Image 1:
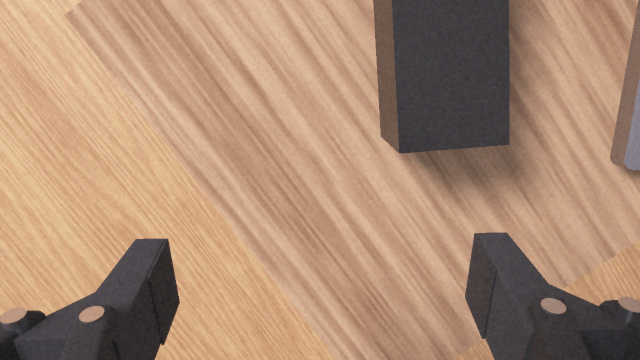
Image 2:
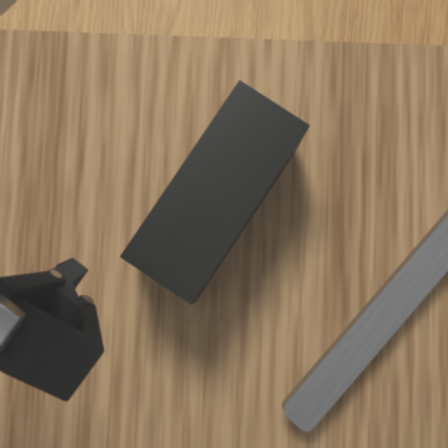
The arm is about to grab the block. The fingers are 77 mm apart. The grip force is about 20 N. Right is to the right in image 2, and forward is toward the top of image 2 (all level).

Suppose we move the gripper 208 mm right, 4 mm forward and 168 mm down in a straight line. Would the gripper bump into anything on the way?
Yes.
